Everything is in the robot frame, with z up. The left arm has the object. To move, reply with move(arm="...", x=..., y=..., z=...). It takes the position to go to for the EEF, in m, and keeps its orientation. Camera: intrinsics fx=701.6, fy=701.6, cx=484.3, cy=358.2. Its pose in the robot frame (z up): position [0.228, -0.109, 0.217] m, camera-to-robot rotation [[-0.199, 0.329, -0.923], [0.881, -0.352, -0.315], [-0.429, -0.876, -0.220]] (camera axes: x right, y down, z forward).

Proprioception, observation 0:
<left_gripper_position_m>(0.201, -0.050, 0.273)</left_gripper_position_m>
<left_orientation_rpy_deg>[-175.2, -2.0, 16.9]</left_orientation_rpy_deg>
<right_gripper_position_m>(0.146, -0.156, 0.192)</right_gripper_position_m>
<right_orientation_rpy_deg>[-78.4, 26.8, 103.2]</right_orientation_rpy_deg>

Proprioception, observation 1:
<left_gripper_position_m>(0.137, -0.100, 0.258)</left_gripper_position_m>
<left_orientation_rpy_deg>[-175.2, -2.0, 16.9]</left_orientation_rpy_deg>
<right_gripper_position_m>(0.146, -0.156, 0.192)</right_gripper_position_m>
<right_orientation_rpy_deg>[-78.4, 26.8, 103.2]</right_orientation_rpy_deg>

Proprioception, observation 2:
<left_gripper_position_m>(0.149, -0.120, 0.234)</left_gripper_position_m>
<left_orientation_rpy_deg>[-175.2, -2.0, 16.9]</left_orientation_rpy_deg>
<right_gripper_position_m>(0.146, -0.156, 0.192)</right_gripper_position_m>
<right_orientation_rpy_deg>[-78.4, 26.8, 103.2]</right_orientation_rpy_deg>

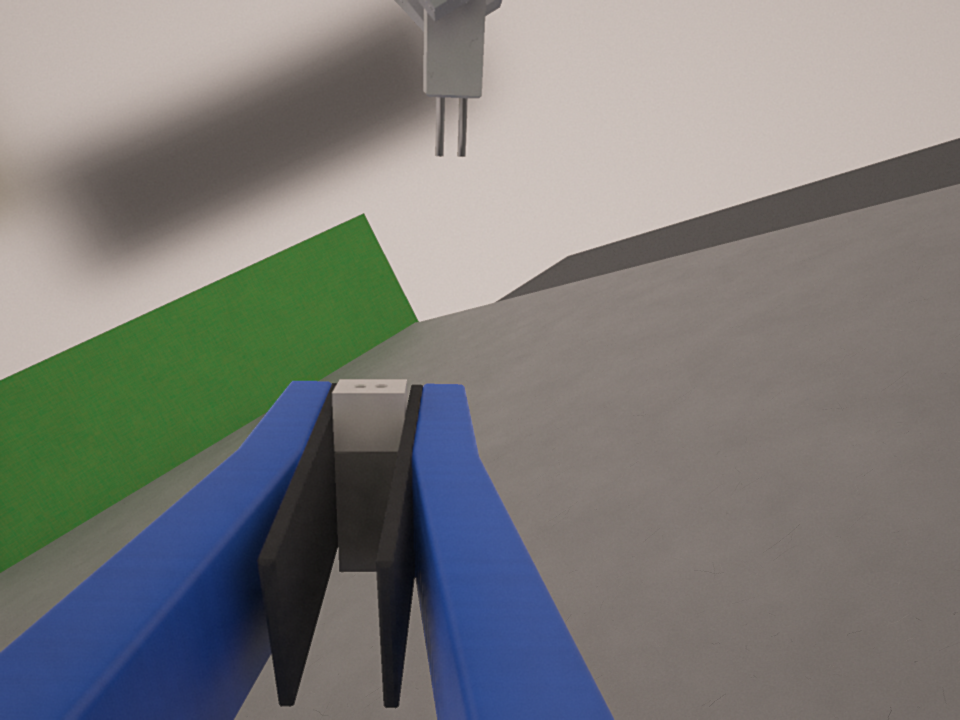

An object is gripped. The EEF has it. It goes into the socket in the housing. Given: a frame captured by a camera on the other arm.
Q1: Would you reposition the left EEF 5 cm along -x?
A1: move(arm="left", x=0.099, y=-0.120, z=0.234)

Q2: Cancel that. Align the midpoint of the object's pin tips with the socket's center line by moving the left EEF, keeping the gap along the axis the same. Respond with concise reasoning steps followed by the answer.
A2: Now at (0.149, -0.120, 0.234)
Move by (0.002, -0.008, 0.004)
x: 0.149 + 0.002 = 0.151
y: -0.120 - 0.008 = -0.128
z: 0.234 + 0.004 = 0.238
Answer: move(arm="left", x=0.151, y=-0.128, z=0.238)
